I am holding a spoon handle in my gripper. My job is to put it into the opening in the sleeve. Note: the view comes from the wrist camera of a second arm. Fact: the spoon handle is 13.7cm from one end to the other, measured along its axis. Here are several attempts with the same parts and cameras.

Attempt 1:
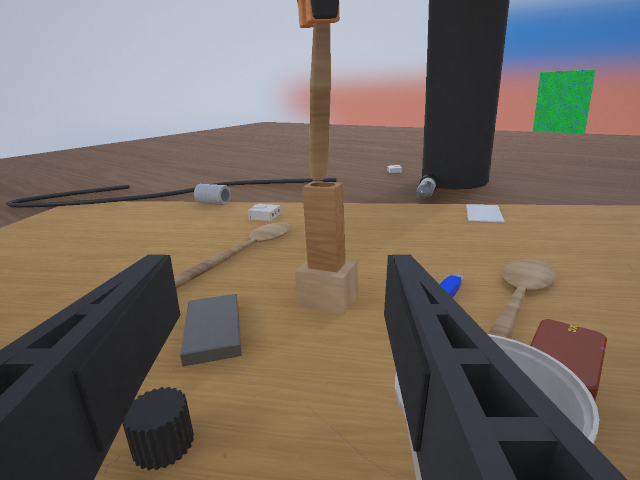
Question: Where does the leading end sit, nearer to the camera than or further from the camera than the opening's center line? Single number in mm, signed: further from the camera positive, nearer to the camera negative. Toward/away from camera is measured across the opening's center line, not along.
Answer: 0.8
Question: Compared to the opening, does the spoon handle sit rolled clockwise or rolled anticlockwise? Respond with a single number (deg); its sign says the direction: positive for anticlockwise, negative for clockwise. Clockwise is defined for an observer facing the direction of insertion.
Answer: 38
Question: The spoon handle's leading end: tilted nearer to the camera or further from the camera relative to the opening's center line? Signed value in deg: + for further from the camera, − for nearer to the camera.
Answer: 11
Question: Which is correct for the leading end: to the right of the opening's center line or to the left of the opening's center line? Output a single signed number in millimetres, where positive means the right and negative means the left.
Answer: -2.1
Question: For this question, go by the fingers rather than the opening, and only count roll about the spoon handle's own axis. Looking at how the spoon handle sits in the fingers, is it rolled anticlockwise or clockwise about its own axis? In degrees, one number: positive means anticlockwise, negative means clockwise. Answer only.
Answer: 0

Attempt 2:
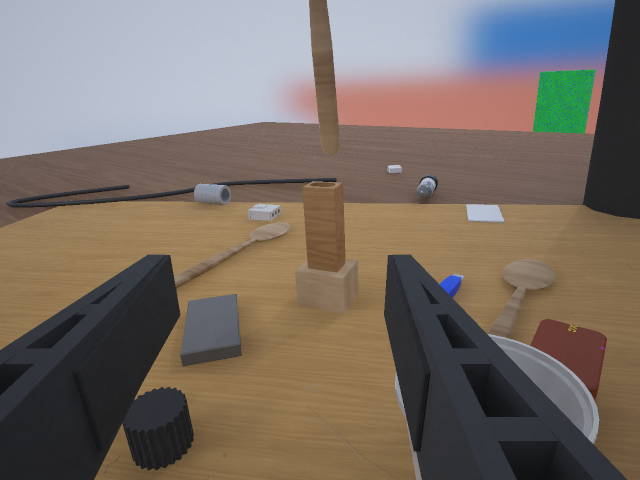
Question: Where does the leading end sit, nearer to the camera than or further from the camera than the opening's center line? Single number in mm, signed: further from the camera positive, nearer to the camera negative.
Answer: -2.2
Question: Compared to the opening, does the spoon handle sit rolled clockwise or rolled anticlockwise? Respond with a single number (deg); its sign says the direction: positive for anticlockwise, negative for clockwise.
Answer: 9
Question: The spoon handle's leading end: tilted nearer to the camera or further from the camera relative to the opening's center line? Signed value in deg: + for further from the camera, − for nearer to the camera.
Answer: 4
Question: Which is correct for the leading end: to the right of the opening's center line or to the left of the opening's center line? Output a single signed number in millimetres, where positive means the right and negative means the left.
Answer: 5.0

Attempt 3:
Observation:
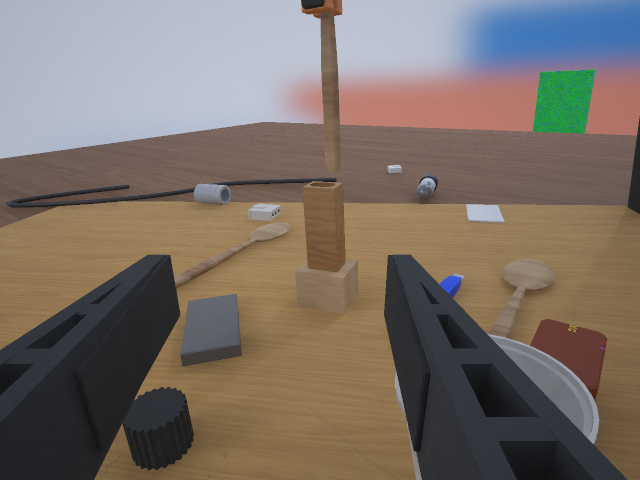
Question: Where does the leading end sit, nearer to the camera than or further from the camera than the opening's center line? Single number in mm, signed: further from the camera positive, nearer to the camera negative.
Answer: -2.6
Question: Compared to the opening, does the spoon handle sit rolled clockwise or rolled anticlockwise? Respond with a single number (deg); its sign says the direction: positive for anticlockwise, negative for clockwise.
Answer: -29
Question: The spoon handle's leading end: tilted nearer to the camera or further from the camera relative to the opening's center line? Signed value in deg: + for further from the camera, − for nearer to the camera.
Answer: 0
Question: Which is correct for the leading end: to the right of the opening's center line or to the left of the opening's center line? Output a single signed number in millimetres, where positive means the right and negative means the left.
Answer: 5.8

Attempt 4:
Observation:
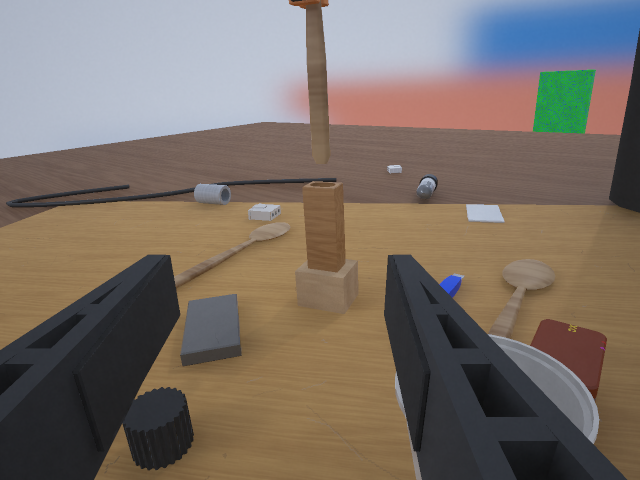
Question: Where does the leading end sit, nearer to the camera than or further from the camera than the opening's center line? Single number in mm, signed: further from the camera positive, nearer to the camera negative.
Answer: 0.0
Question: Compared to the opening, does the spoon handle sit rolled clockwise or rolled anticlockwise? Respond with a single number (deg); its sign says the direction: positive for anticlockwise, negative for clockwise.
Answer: 0
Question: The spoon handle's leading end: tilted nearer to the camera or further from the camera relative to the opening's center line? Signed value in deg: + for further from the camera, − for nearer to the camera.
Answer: 0
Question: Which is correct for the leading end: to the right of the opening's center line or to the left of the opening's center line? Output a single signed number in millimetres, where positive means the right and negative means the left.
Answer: 0.0

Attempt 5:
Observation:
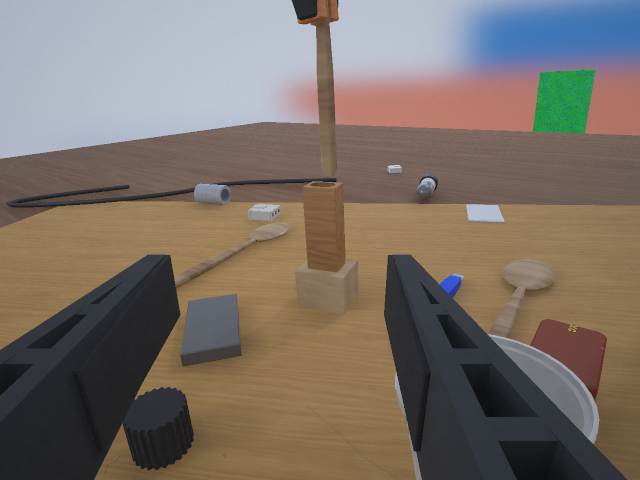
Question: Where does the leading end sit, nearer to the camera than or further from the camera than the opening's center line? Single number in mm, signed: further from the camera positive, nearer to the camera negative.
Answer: 1.4
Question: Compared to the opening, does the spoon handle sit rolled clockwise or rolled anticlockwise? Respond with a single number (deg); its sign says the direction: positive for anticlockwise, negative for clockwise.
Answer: -25
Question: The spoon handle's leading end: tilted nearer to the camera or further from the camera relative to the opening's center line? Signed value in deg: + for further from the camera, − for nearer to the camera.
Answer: 0
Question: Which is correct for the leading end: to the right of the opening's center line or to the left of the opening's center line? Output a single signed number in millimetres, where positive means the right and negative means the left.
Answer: 3.7
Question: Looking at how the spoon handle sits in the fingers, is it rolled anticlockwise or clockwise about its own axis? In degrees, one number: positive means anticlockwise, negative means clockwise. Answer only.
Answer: -18

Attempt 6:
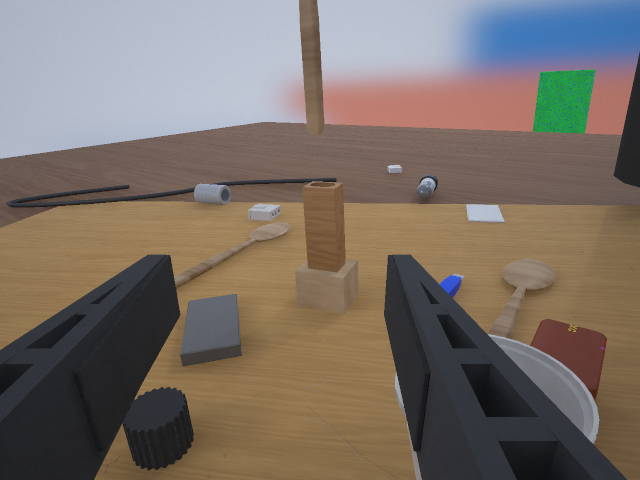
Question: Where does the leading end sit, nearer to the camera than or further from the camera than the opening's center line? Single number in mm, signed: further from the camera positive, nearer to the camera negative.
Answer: -4.6
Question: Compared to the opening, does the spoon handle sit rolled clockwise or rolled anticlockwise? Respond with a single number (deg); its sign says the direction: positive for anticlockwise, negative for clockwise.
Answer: -14
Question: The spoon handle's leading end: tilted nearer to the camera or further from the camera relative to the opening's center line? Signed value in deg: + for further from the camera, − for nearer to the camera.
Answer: 2
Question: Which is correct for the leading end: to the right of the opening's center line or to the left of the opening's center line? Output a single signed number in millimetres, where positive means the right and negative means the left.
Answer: -1.9

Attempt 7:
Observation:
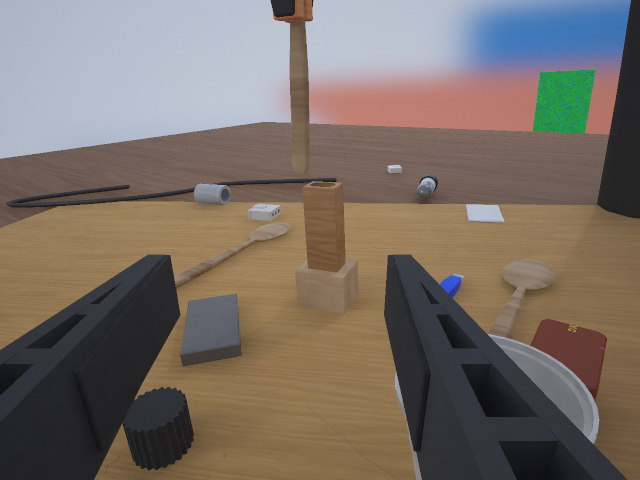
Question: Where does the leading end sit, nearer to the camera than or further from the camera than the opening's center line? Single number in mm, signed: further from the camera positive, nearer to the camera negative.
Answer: 4.8
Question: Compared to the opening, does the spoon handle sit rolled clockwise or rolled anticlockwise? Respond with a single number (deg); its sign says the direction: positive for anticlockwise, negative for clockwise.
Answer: 0
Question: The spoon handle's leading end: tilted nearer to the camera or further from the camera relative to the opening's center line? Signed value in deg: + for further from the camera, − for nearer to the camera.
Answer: 1
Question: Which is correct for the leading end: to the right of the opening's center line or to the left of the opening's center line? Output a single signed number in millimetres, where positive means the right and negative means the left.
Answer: -10.4

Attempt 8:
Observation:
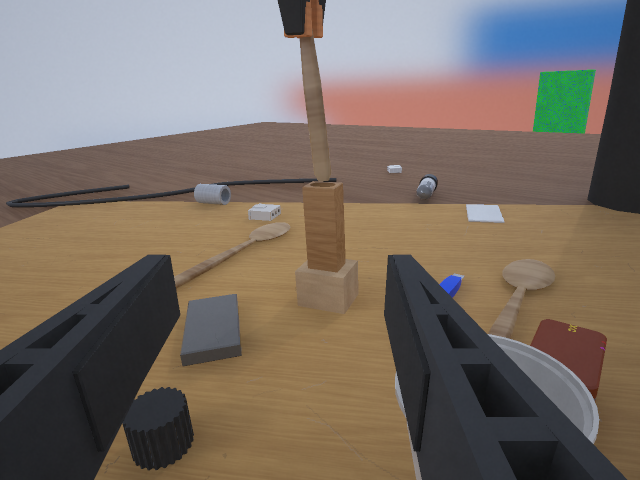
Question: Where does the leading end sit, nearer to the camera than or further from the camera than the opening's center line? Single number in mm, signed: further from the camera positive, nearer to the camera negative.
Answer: 4.4
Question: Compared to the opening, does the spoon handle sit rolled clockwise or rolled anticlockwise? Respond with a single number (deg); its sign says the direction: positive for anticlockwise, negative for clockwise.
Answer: 0
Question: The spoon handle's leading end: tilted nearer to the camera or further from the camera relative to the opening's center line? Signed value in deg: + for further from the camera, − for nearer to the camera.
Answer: -9
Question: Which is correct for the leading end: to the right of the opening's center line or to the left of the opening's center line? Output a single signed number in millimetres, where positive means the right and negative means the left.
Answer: 0.6
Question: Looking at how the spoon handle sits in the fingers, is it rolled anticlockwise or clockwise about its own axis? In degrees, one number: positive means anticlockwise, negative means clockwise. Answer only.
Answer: 1
